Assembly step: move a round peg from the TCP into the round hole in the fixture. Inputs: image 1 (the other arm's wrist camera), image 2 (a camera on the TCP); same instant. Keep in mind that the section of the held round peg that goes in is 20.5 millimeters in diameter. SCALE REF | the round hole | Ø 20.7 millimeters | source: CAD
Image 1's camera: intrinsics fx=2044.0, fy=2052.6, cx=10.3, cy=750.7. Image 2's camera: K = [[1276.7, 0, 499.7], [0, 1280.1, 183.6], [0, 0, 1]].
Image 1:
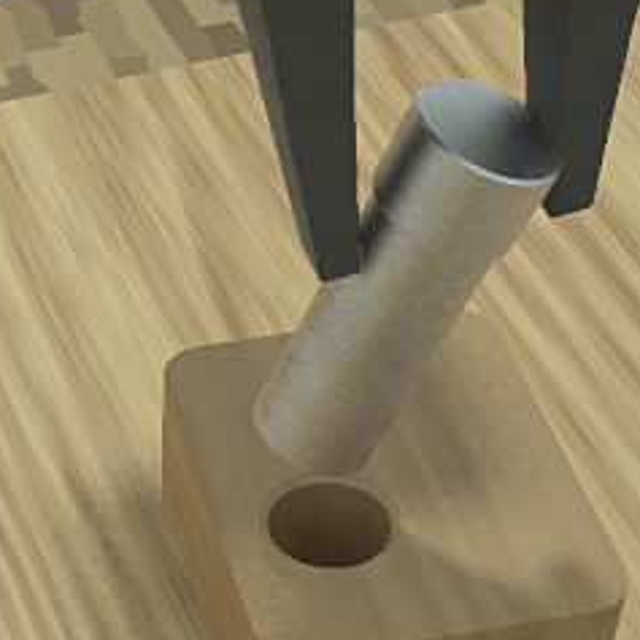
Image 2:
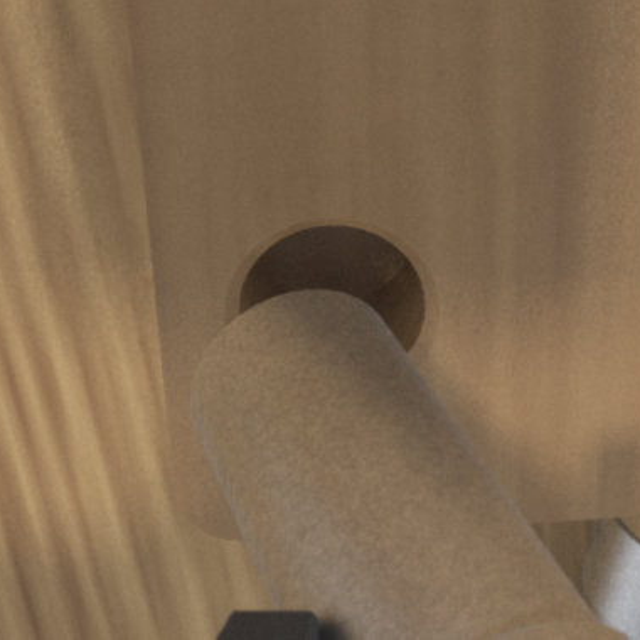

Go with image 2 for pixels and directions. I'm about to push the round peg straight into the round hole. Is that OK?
Not yet. Tilt the round peg's rear end 20° left and 5° toward the camera, pivoting on its leading end. Move the round peg 3.7 mm right and 2.5 mm away from the camera. Then slide it straight in.
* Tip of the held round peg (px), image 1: (312, 430)
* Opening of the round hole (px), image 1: (330, 518)
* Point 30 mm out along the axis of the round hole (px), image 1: (345, 377)
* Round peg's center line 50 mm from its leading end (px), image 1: (458, 182)
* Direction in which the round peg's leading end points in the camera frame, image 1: [-0.31, 0.59, 0.75]
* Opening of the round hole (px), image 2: (332, 315)
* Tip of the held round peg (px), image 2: (295, 381)
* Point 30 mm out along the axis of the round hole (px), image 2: (334, 478)
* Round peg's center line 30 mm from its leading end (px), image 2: (417, 595)
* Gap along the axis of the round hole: 17.7 mm
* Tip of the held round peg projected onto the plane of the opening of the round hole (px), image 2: (298, 295)
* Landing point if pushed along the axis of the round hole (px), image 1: (304, 510)
